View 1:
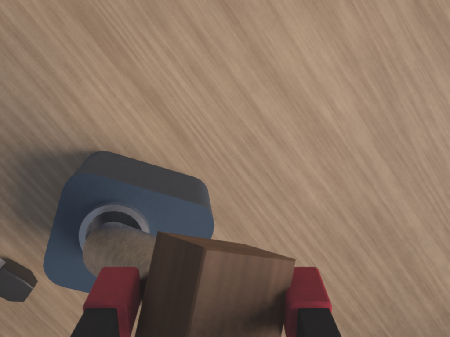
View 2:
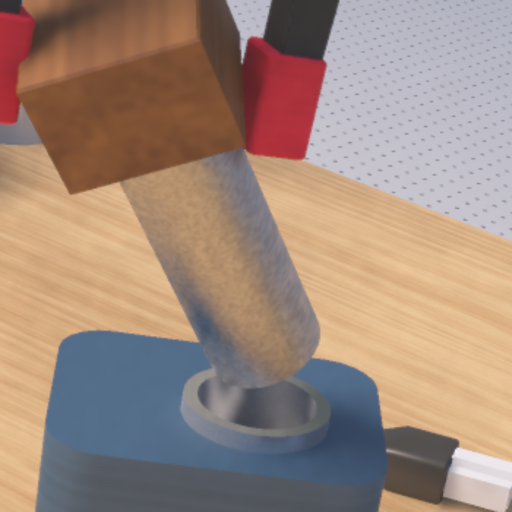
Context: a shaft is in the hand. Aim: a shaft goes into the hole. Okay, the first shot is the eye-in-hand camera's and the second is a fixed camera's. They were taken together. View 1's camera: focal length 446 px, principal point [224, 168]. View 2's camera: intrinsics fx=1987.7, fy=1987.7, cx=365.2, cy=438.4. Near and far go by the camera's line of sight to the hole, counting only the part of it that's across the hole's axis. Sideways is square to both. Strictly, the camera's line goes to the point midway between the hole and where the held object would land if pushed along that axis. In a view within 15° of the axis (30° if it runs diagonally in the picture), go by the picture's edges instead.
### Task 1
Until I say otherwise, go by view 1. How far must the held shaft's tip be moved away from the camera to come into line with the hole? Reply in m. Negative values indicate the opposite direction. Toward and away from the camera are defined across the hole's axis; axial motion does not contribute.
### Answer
0.000
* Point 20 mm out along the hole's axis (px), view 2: [273, 306]
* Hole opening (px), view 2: [257, 400]
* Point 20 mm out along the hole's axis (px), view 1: [106, 259]
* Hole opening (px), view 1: [114, 237]
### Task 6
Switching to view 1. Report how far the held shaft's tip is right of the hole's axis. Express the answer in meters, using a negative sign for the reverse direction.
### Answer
0.000
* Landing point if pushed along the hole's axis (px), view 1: [115, 237]
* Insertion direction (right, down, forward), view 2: [-0.17, 0.87, 0.46]
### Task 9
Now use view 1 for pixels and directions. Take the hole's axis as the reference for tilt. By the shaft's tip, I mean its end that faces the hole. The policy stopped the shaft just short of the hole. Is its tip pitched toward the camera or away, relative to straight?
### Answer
Its tip is pitched away from the camera.
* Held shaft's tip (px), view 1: [110, 250]
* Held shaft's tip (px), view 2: [265, 344]
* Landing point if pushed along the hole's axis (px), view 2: [256, 400]
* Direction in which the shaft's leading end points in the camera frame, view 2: [0.28, 0.64, 0.72]
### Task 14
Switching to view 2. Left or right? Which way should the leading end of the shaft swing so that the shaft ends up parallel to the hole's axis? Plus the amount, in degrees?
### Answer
Left, 25°
